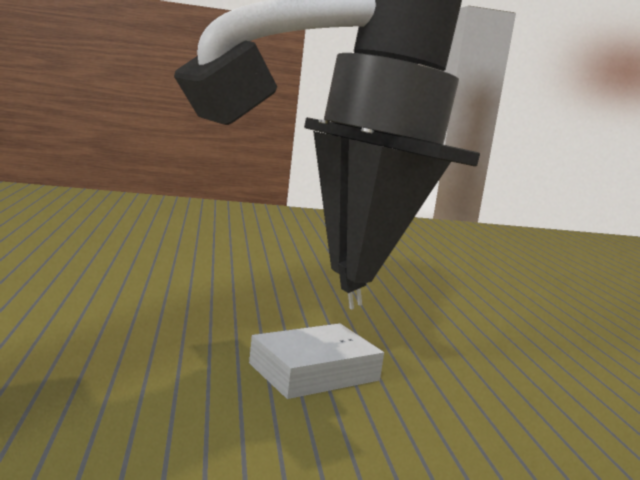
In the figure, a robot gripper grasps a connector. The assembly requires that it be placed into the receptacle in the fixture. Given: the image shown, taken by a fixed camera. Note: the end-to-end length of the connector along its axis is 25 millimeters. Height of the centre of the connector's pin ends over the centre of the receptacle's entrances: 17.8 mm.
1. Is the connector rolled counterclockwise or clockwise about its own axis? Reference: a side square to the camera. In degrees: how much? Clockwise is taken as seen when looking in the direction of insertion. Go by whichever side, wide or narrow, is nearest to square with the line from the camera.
Unclear from this view: probably between 2° counterclockwise and 37° counterclockwise. A closer look or another angle would help.

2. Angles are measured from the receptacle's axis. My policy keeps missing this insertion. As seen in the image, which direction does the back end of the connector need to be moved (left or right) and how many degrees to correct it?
Right, 13 degrees

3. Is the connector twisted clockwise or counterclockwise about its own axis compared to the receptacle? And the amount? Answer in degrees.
Hard to tell from this view: somewhere between 24° clockwise and 12° counterclockwise. A closer look or another angle would help.

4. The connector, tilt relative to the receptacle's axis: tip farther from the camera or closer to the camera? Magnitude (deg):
12° farther

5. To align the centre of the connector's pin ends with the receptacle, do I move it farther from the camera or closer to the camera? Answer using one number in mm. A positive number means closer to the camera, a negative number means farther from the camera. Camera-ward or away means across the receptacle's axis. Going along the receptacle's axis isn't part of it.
2

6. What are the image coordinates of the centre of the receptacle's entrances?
[346, 340]

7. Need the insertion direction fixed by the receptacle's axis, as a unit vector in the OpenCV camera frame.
[-0.12, 0.96, 0.24]

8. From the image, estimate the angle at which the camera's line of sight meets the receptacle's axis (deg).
68

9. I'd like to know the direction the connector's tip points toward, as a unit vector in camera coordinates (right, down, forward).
[0.12, 0.90, 0.41]

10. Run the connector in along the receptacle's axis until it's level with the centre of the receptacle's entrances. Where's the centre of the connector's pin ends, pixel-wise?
[351, 339]
